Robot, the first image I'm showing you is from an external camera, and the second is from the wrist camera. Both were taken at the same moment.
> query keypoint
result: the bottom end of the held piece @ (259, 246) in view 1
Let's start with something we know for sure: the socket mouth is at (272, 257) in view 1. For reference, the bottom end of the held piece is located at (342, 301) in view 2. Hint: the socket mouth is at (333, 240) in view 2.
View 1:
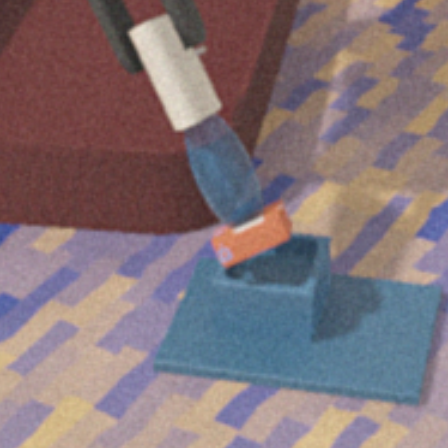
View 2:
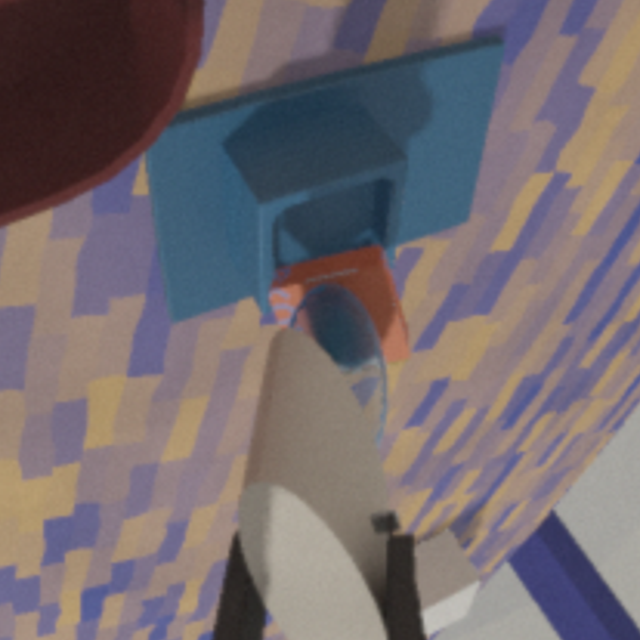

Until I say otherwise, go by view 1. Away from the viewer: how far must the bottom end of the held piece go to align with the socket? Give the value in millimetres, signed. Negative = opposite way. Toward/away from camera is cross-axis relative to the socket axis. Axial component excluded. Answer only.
7.7

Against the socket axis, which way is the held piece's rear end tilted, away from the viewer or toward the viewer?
away

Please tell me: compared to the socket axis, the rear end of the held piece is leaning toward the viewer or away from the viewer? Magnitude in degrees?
26° away

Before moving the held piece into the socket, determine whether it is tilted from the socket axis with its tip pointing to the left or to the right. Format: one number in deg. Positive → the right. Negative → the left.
24

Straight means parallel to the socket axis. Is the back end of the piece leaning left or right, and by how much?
Left, 24°

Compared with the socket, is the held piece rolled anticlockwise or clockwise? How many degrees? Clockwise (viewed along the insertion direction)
15° anticlockwise

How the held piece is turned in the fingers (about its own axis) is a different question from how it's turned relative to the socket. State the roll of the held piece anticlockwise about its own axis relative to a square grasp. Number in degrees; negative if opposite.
15

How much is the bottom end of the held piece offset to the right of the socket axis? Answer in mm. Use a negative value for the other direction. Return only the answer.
-4.4

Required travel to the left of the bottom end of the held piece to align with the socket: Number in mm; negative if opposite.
-4.4

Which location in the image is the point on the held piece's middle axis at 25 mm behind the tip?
(227, 179)

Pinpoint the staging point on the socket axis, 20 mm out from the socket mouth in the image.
(271, 209)

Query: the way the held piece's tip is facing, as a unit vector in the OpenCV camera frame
[0.42, 0.89, 0.16]

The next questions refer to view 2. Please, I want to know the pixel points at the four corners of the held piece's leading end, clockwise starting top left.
(275, 268), (380, 244), (407, 333), (308, 354)

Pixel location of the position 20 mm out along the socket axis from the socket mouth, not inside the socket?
(377, 304)

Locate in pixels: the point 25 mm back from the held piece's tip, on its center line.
(337, 370)

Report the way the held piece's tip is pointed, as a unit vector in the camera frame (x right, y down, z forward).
[0.01, -0.49, 0.87]

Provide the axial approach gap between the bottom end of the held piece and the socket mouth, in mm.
10.1

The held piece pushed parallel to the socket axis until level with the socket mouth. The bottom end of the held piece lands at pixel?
(322, 270)

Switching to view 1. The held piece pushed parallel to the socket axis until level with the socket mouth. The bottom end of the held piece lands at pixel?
(260, 271)
